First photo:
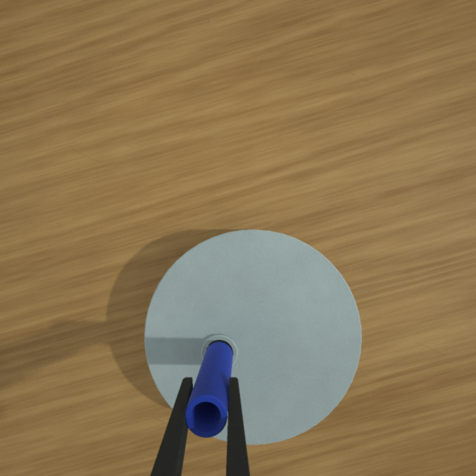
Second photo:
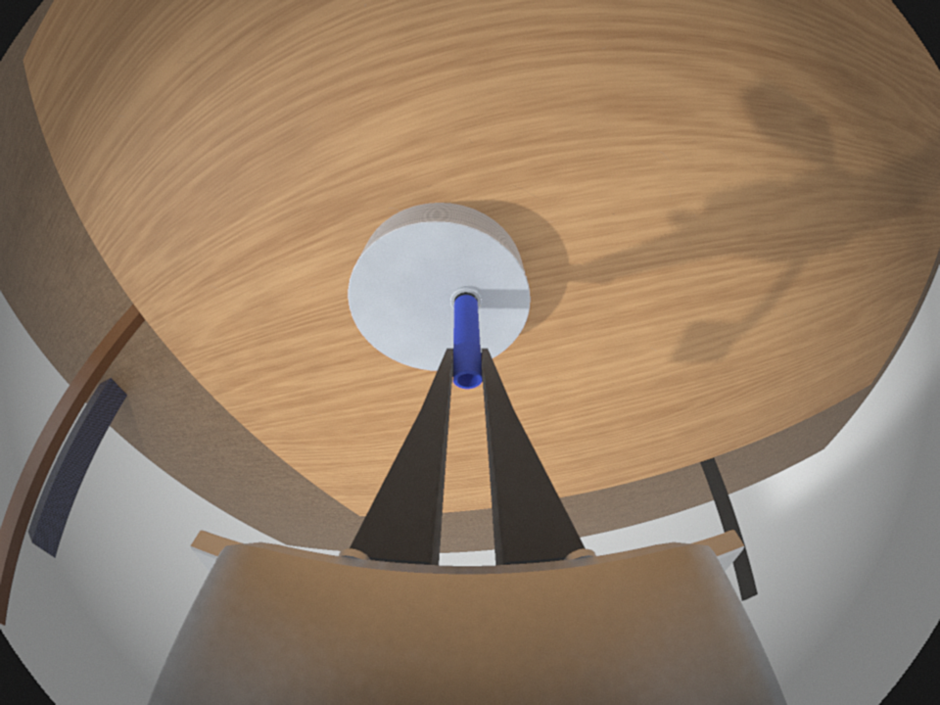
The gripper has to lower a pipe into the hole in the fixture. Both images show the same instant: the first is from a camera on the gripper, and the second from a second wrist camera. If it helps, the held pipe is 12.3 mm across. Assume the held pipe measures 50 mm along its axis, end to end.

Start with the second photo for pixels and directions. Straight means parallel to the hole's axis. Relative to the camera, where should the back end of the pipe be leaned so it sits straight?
Toward the camera
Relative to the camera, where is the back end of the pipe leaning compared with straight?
Away from the camera
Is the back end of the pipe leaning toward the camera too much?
No
